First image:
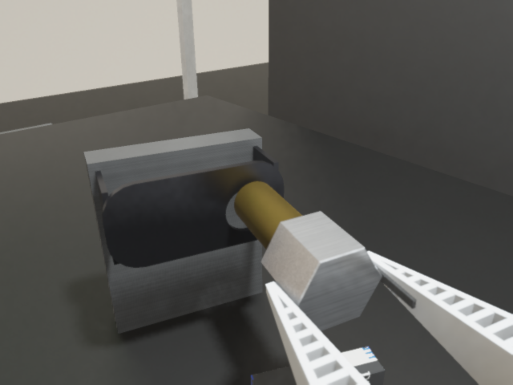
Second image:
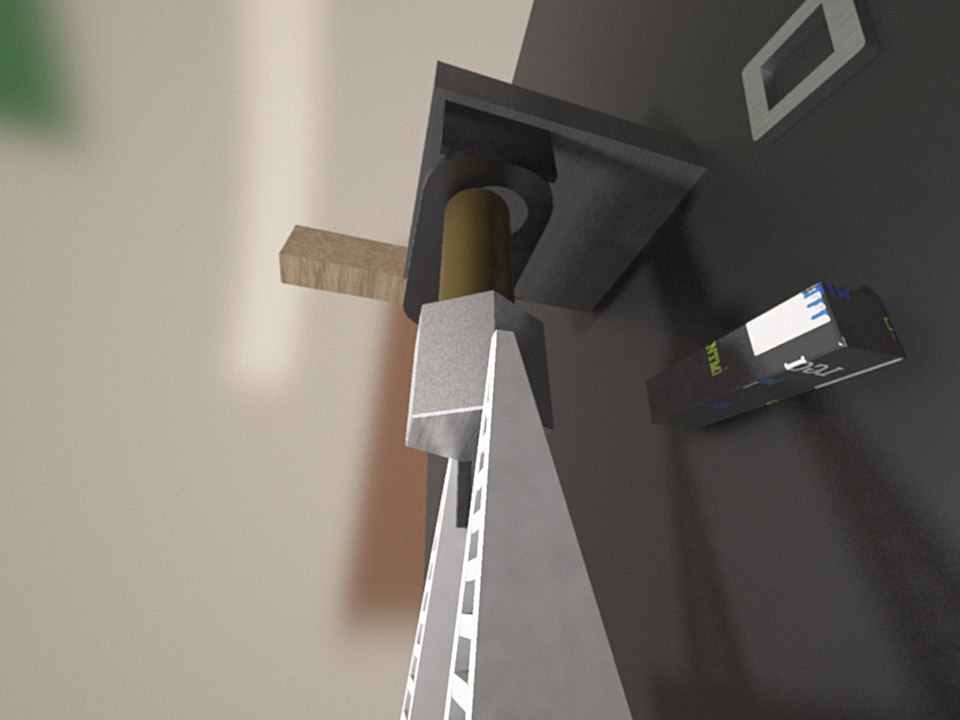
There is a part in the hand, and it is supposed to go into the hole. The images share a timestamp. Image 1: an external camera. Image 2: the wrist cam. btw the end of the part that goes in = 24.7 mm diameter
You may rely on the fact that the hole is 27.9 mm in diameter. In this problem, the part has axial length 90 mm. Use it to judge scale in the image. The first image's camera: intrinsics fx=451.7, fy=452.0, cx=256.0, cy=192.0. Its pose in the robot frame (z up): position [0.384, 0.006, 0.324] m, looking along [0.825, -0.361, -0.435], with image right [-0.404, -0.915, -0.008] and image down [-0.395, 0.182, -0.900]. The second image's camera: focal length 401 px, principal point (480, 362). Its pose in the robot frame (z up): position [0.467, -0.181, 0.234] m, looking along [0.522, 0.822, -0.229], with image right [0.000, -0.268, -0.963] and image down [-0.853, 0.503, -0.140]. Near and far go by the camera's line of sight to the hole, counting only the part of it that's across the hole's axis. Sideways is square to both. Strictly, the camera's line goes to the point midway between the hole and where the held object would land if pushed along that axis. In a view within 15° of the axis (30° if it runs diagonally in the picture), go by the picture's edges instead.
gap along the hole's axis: 0.0024 m
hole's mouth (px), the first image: (248, 209)
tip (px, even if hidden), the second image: (477, 214)
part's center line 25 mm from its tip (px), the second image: (477, 261)
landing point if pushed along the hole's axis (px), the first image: (251, 198)
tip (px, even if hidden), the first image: (253, 200)
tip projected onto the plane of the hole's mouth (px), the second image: (477, 209)
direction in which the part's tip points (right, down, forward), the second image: [0.00, -0.85, 0.52]

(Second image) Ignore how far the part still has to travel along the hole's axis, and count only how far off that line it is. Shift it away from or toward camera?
Away

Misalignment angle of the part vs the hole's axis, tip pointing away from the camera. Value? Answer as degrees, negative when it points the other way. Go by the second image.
0.0

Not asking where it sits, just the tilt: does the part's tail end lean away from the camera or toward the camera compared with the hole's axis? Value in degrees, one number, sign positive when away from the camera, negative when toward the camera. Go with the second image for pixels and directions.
0.0
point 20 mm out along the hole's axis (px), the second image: (493, 254)
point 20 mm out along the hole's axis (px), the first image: (262, 225)
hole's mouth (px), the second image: (492, 218)
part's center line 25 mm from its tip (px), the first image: (271, 219)

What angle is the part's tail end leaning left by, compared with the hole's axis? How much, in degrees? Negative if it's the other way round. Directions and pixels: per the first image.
0.0
